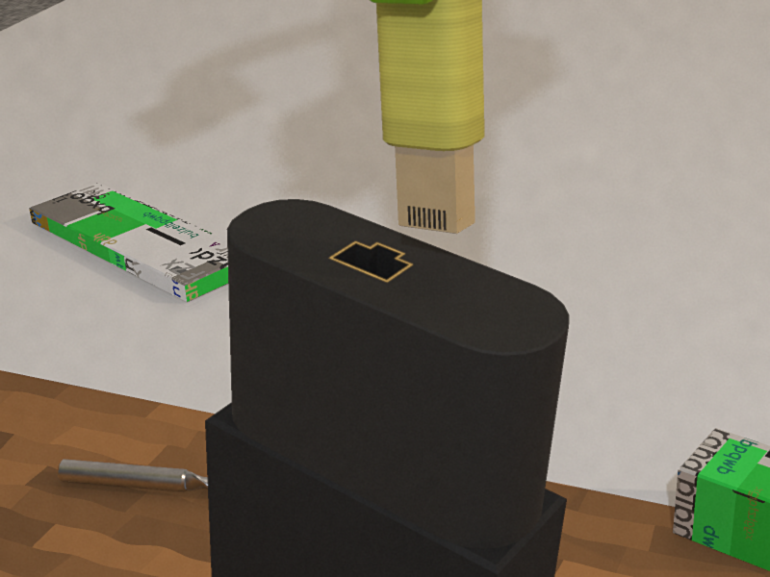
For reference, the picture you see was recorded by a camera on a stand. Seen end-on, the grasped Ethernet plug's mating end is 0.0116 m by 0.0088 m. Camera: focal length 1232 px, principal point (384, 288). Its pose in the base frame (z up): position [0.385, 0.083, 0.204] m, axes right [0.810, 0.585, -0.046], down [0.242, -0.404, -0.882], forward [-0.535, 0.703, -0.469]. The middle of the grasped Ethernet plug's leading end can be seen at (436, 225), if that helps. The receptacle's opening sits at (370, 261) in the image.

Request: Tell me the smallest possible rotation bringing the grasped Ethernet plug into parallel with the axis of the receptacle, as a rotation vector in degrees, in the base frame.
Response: [6, 11, -1]
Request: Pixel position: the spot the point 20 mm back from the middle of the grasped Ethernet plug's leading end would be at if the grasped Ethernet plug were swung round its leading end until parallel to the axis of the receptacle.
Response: (444, 119)
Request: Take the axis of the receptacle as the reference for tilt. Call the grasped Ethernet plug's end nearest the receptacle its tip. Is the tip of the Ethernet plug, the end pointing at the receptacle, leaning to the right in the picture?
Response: Yes
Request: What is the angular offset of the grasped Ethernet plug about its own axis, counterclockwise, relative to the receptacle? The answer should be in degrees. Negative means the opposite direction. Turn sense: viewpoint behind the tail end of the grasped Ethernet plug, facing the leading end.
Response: 4
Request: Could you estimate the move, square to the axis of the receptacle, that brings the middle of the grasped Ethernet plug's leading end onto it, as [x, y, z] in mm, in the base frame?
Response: [-9.8, -5.4, 1.1]
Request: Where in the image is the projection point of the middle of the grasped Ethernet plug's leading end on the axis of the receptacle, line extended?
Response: (372, 218)
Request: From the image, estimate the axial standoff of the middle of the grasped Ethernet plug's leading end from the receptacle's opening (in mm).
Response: 8.7
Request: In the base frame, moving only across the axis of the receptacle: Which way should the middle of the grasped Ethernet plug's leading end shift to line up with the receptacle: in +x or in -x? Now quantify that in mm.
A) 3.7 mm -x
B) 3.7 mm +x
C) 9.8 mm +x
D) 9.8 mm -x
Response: D
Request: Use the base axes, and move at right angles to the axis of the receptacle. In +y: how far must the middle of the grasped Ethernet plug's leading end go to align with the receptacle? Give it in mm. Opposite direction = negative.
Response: -5.4
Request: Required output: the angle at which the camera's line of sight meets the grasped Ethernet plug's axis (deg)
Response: 72
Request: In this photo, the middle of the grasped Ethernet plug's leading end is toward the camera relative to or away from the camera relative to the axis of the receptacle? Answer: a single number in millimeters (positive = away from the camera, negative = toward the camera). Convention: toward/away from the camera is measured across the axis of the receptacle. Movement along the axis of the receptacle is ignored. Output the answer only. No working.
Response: -0.9
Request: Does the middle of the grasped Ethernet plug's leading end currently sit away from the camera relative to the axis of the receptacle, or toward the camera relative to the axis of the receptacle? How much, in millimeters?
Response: 0.9 mm toward
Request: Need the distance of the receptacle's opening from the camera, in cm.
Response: 22.0 cm
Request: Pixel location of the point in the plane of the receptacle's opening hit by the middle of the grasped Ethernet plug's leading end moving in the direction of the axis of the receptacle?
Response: (433, 267)
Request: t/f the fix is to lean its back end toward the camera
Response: true
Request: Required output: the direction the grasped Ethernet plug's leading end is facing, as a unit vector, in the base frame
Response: [0.08, -0.10, -0.99]
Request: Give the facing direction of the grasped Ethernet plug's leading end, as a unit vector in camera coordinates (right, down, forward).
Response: [0.05, 0.94, 0.35]
